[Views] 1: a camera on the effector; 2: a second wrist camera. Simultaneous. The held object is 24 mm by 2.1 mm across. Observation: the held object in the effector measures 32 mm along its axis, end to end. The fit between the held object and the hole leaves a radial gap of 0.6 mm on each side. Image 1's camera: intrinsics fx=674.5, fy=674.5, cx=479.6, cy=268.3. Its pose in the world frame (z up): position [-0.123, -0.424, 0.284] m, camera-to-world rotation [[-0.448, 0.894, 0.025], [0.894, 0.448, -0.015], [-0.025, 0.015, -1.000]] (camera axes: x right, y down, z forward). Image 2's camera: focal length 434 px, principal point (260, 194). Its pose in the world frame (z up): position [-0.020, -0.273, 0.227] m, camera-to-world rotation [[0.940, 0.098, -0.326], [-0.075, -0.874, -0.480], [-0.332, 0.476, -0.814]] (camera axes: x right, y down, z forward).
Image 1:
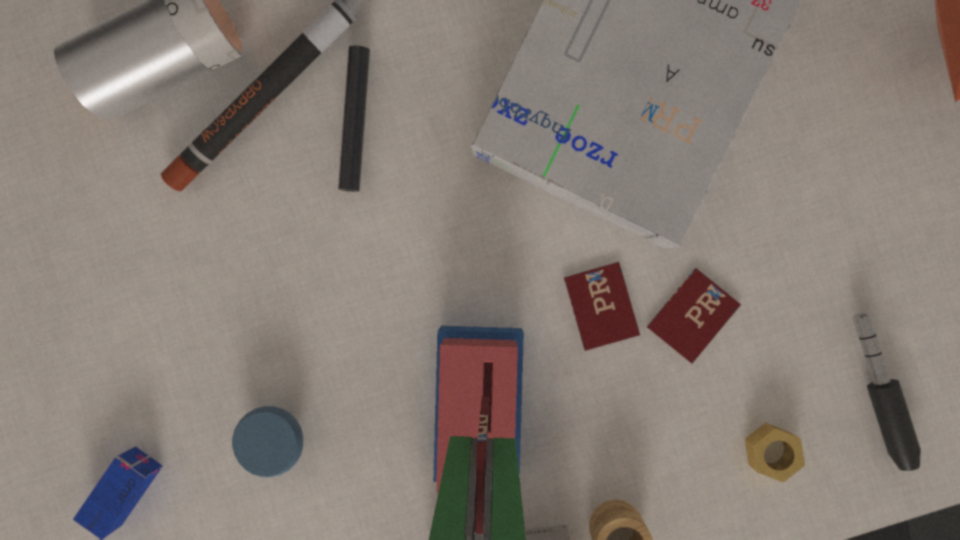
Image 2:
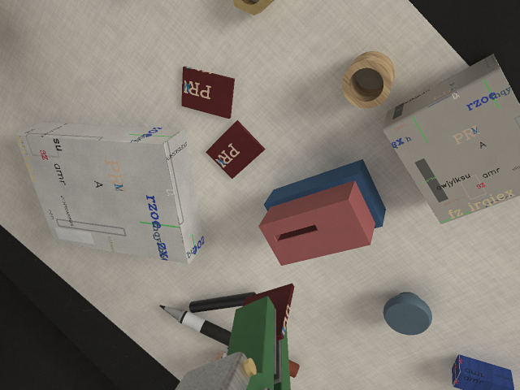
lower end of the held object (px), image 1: (484, 435)
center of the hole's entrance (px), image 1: (487, 396)
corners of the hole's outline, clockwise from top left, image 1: (483, 362), (492, 362), (490, 431), (481, 431)
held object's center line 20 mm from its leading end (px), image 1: (481, 466)
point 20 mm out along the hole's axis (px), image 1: (486, 409)
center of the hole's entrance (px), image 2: (295, 233)
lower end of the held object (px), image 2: (269, 291)
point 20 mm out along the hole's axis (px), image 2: (284, 255)
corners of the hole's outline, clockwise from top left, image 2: (274, 236), (314, 225), (317, 230), (277, 241)
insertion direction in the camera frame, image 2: [0.33, -0.48, 0.81]
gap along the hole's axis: 48 mm
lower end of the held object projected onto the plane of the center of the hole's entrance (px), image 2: (297, 233)
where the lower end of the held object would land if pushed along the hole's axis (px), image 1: (486, 400)
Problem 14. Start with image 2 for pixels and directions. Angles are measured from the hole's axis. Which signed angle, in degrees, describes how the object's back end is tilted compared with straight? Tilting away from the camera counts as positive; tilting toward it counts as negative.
-6°
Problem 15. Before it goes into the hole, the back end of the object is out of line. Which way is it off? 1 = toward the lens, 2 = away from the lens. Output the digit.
1
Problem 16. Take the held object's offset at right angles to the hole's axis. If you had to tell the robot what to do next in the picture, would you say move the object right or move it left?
I'd say move it left.
